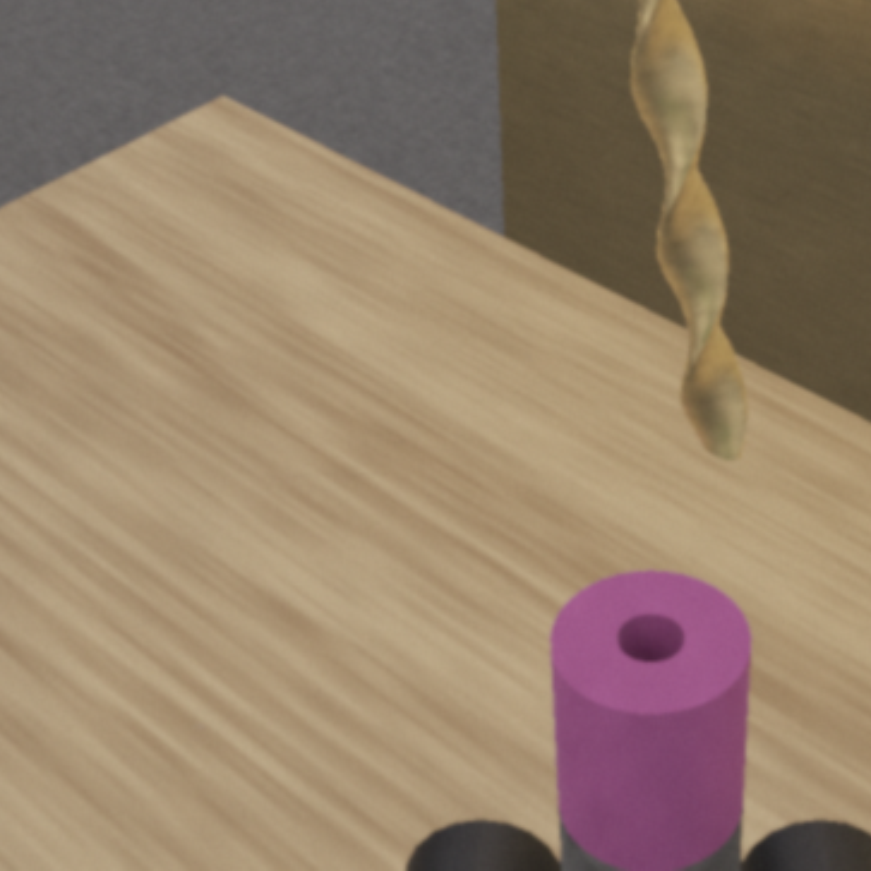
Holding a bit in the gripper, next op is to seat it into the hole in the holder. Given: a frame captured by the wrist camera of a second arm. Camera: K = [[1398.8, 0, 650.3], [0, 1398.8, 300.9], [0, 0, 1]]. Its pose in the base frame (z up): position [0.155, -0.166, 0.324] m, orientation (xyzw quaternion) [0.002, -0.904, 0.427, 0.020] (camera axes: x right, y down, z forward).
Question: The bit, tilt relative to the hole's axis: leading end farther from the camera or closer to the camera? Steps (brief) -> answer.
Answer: If it were straight, the bit would be seen about 54° from end-on
It's seen about 56° from end-on
Its back end leans 56 - 54 = 2° farther from the camera, so its leading end points closer to the camera
Final answer: Closer

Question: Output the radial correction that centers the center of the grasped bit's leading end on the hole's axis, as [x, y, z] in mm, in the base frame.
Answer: [3.5, -7.6, -1.4]

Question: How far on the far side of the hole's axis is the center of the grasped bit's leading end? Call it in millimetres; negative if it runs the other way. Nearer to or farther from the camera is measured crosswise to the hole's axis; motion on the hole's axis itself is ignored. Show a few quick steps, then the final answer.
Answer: Leading end at (720, 445), hole at (650, 637)
Gap along the axis ≈ 21.0 mm
Pushed straight in, it lands at (711, 727)
Its miss has a component of 88.4 px closer to the camera
Scale that way ≈ 11.72 px/mm
Offset = 88.4 / 11.72 = 7.5 mm
Final answer: -7.5

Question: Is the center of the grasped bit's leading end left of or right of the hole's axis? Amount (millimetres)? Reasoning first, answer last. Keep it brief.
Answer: Leading end at (720, 445), hole at (650, 637)
Gap along the axis ≈ 21.0 mm
Pushed straight in, it lands at (711, 727)
Its miss has a component of 61.8 px right
Scale that way ≈ 15.91 px/mm
Offset = 61.8 / 15.91 = 3.9 mm
Final answer: Right, 3.9 mm

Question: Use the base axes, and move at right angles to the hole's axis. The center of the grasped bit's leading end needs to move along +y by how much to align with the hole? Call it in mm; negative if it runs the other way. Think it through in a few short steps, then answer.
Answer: Move right ≈ -3.9 mm, along [-1.00, 0.04, 0.04]
Move farther from the camera ≈ 7.5 mm, along [-0.05, -0.99, -0.16]
y: -3.9 × 0.04 + 7.5 × -0.99 = -7.6 mm
Final answer: -7.6

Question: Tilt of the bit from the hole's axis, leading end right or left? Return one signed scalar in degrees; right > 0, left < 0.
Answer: +8
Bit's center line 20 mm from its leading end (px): (669, 89)
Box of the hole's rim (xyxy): [616, 614, 684, 662]
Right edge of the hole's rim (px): (684, 638)
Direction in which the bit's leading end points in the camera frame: [0.14, 0.87, 0.47]
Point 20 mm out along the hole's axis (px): (650, 381)
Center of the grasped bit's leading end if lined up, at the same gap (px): (650, 367)
